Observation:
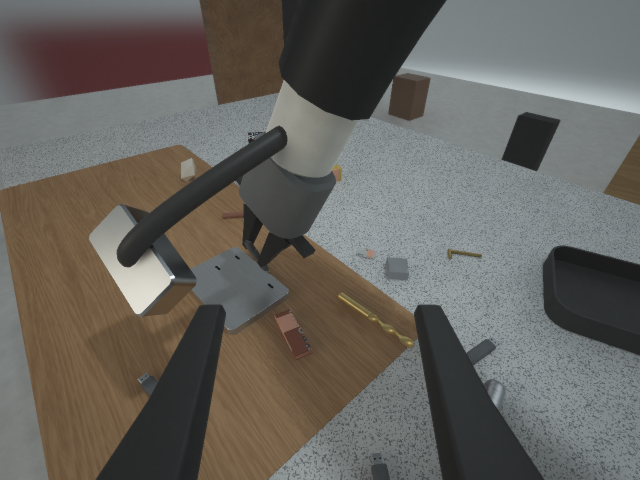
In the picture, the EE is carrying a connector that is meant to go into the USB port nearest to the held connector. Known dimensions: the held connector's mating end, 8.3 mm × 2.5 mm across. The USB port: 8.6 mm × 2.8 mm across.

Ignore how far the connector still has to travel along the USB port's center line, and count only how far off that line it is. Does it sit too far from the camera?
Yes.
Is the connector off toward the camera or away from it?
away
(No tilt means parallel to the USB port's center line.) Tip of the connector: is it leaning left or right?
Right.
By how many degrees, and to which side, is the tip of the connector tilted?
20.3° to the right
